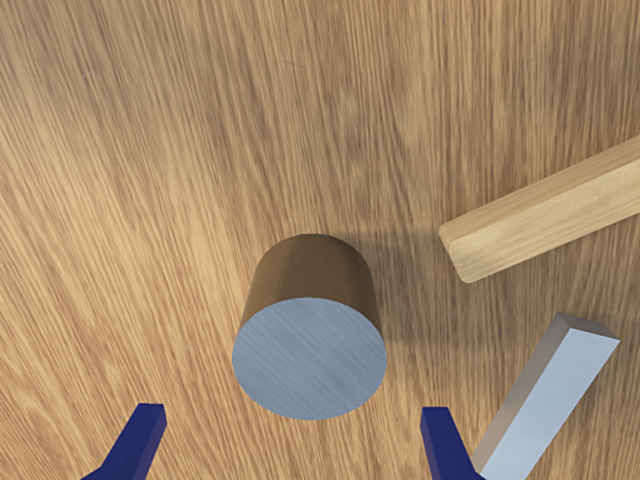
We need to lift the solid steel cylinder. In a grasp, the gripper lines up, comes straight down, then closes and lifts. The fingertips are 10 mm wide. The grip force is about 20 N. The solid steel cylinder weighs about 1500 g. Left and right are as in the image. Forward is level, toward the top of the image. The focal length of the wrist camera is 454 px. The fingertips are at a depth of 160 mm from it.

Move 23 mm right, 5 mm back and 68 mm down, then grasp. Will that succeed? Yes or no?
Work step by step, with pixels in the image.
Open fingertips: (256, 314) and (439, 316)
Their height above the table: 23 mm
Way in: a finger hits the solid steel cylinder at (242, 356).
Answer: No

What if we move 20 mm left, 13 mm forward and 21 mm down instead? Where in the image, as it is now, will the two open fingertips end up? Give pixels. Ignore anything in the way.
(126, 346) and (360, 349)

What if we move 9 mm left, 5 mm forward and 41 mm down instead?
(172, 331) and (381, 334)

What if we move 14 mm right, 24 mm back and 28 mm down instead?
(226, 405) and (435, 407)

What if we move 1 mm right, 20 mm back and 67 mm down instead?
(216, 342) and (394, 344)
